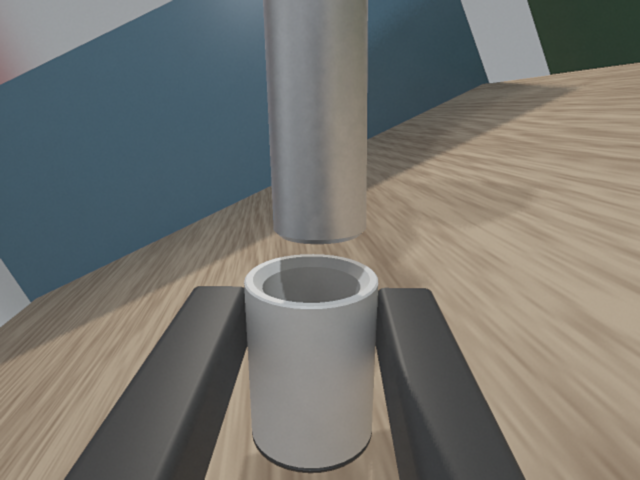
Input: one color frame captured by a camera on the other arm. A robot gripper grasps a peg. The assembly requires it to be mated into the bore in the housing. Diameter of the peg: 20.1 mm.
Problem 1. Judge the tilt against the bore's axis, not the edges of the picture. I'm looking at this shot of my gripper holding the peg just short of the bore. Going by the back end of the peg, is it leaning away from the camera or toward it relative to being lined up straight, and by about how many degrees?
Away from the camera, 2.7°
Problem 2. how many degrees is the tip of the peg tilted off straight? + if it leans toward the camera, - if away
+2.7°
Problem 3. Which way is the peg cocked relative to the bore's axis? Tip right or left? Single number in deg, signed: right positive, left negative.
1.2
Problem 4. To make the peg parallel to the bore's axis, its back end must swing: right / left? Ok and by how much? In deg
Right, 1.2°
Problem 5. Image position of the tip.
(320, 232)
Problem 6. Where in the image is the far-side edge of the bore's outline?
(311, 259)
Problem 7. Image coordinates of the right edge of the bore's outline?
(360, 277)
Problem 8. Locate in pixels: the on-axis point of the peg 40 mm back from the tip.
(316, 36)
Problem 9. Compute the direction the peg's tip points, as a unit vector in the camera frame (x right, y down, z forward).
[0.02, 0.96, 0.28]
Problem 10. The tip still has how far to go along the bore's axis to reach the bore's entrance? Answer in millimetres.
10.2 mm
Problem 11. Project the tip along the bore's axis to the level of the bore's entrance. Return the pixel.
(320, 275)
